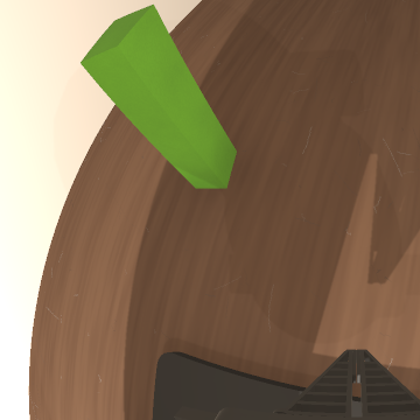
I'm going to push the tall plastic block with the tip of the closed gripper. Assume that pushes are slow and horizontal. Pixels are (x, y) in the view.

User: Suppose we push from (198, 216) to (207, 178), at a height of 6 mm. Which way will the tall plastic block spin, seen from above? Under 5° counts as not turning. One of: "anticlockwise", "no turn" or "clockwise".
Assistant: no turn
